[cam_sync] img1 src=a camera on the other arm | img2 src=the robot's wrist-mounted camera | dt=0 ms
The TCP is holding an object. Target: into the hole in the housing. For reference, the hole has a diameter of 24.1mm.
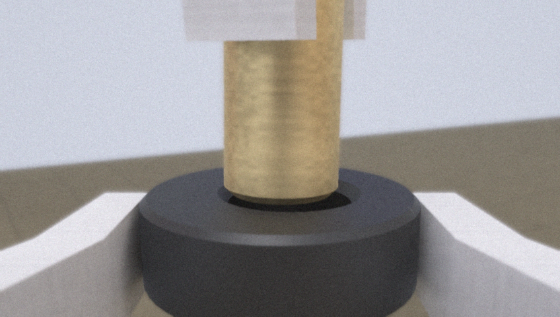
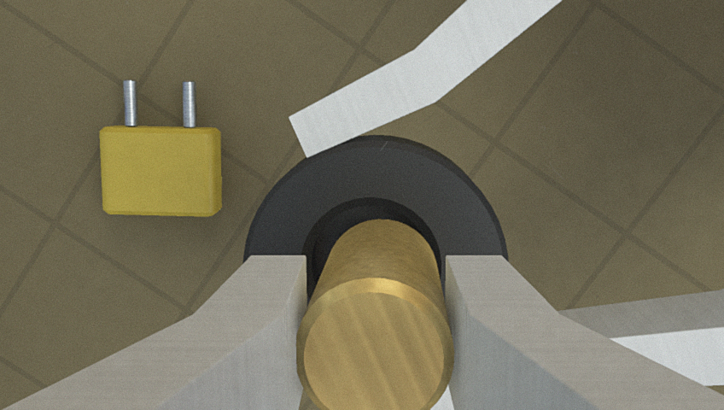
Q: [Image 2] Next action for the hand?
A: Move the object 2 mm left. Then guide it straight in.
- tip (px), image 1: [280, 191]
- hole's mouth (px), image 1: [289, 190]
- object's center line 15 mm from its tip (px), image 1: [282, 113]
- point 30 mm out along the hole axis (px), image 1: [290, 33]
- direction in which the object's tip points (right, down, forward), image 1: [-0.01, 0.98, 0.19]
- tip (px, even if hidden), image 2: [381, 271]
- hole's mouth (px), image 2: [370, 267]
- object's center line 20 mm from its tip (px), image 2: [378, 302]
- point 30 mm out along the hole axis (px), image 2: [366, 316]
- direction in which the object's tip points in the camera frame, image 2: [0.05, -0.16, 0.99]
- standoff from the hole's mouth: 0 mm
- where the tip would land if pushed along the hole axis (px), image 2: [381, 271]
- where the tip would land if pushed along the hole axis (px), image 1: [280, 193]
